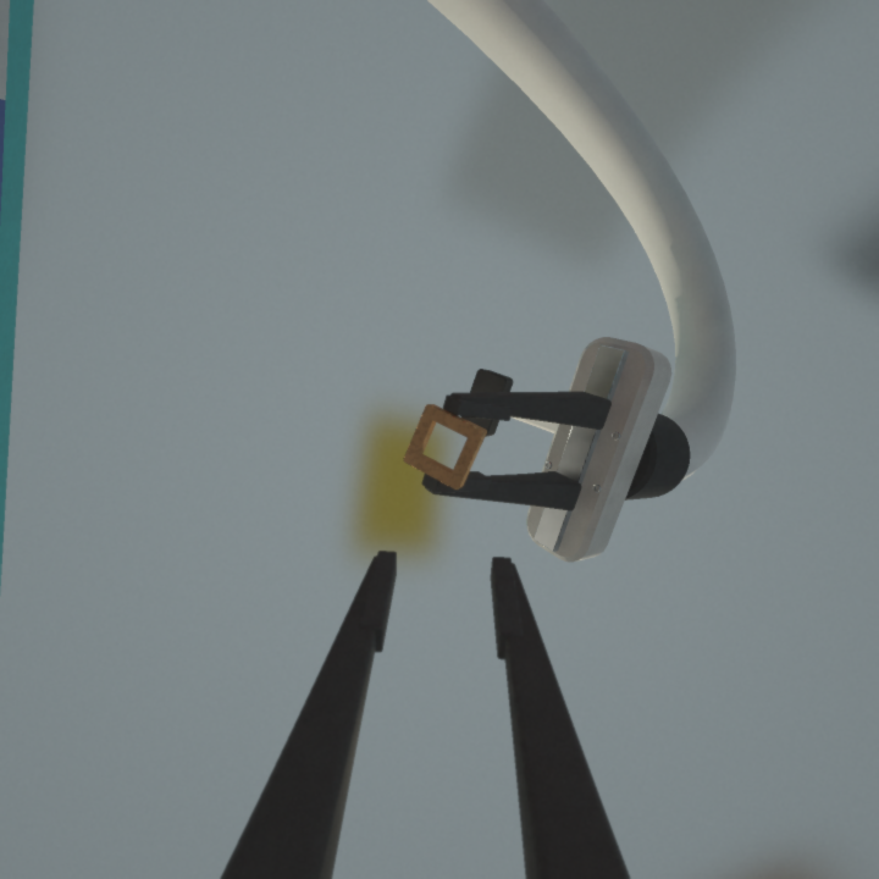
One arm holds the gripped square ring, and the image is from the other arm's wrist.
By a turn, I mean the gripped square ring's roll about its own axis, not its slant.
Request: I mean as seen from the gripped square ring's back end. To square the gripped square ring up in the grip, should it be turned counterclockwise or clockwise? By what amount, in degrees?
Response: 7 degrees clockwise
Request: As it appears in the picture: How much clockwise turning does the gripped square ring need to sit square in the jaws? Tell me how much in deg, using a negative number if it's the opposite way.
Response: -7
